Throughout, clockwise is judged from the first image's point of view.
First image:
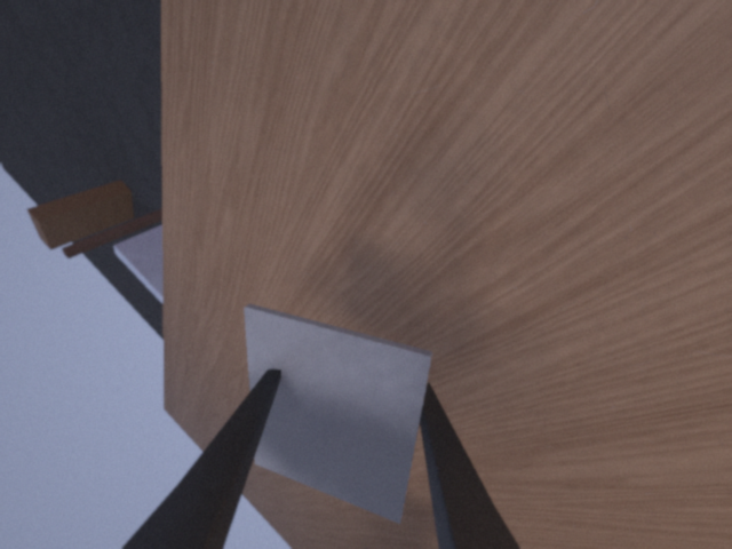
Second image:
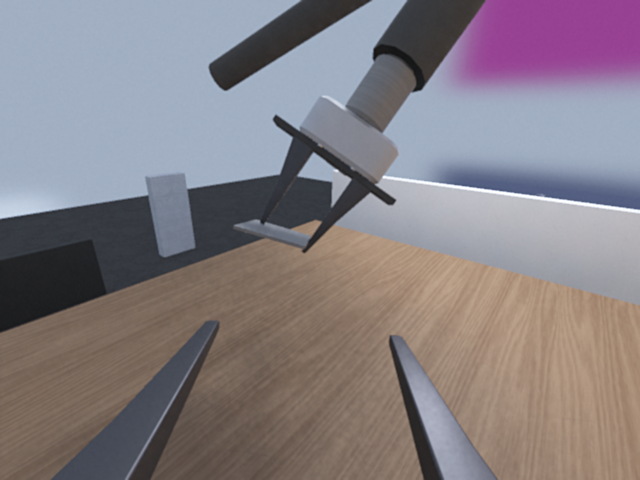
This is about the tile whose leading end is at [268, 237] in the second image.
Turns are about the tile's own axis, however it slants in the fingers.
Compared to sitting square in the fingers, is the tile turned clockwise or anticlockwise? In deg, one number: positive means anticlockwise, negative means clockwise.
-19
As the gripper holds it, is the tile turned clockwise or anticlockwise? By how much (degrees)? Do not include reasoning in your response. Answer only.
clockwise, 19°
